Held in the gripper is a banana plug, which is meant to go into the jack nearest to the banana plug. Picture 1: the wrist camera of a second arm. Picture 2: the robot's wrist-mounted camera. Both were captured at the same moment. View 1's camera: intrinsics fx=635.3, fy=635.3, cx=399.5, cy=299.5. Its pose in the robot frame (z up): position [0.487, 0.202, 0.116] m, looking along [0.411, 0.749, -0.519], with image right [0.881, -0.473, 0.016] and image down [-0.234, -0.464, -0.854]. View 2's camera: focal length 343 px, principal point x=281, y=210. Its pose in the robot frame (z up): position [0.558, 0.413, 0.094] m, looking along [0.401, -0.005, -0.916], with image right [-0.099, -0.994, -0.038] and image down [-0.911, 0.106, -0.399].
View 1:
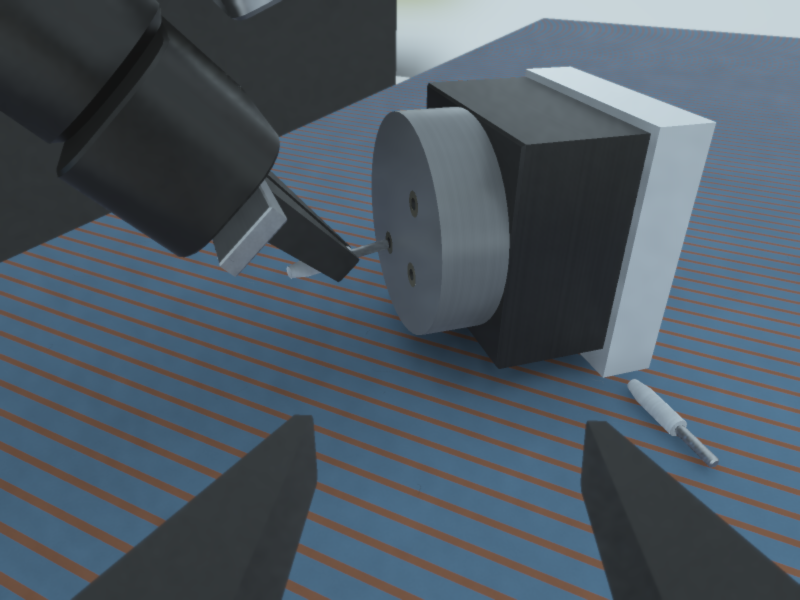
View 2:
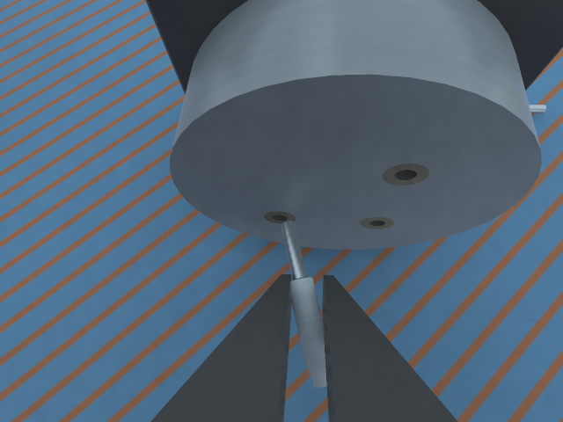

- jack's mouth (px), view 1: x=389, y=242
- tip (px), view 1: x=387, y=243
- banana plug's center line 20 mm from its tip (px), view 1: x=345, y=256
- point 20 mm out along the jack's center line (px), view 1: x=342, y=248
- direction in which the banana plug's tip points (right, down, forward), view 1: [0.83, -0.29, 0.48]
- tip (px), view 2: x=287, y=221
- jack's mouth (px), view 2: x=279, y=217
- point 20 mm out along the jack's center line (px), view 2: x=273, y=284
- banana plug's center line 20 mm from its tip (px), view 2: x=302, y=288
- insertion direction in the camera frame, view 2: [0.08, -0.92, 0.40]
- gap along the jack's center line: 0.0015 m
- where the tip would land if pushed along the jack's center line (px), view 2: x=287, y=217
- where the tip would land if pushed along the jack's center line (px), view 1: x=390, y=243
